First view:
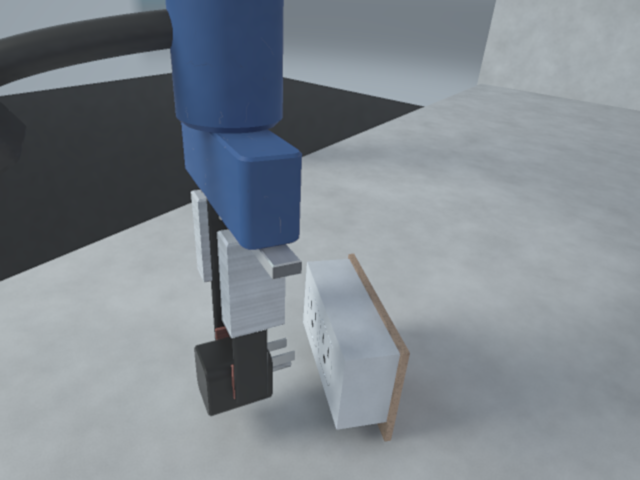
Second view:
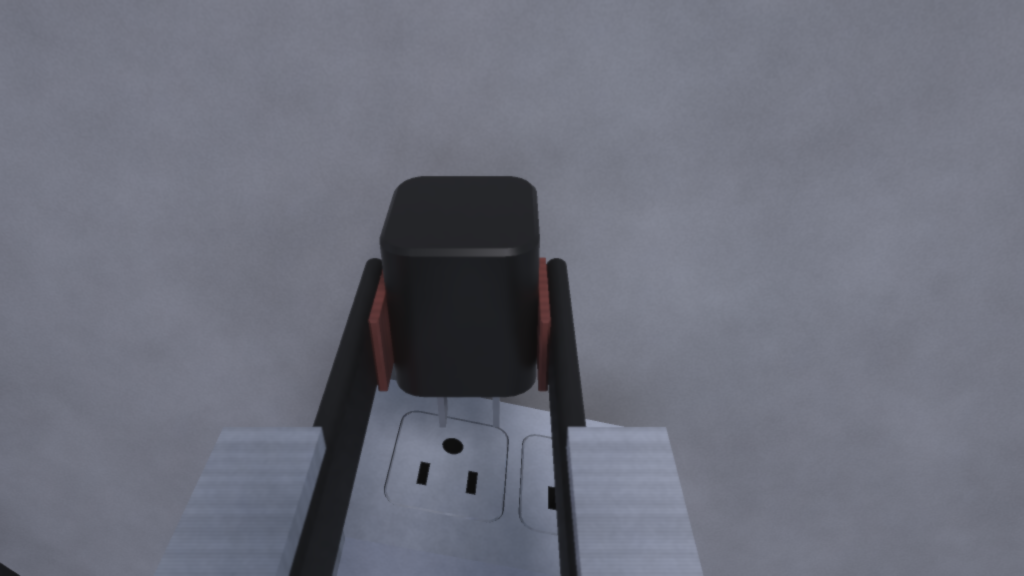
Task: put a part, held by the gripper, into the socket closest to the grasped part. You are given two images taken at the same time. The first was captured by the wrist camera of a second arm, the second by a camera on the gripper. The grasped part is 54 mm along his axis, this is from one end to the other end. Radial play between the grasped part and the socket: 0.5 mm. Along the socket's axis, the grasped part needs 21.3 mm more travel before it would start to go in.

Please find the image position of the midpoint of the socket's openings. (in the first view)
(324, 351)

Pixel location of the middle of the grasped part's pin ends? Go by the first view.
(290, 355)

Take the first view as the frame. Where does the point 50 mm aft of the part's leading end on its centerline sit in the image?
(208, 378)

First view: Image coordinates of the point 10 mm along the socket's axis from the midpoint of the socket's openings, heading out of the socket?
(309, 353)

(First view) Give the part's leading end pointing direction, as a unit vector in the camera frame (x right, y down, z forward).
[0.90, -0.16, 0.41]

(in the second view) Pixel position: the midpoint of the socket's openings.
(450, 462)

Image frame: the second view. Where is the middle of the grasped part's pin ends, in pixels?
(471, 404)

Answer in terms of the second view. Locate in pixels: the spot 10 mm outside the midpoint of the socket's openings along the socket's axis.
(457, 436)

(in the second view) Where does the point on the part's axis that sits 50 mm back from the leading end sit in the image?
(463, 226)

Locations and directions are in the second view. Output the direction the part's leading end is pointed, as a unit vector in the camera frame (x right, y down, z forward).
[0.00, 0.83, 0.56]

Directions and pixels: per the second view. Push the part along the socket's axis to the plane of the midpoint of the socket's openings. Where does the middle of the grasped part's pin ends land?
(455, 461)

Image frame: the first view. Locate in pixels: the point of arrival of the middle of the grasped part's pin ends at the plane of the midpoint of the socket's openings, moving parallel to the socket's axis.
(324, 351)

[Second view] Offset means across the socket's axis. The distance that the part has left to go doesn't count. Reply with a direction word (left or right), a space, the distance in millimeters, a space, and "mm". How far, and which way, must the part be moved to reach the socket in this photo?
left 1.4 mm

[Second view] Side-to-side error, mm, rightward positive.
1.4 mm

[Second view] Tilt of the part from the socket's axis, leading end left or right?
Right

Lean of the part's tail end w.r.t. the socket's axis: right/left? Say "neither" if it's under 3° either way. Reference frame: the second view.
Left

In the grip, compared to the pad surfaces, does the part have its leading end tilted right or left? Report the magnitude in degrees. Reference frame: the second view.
0°

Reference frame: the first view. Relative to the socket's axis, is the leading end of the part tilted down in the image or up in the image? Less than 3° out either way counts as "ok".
Up

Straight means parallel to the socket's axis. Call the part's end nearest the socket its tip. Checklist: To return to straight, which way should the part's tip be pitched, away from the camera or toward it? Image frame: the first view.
The tip should be pitched 9° toward the camera.
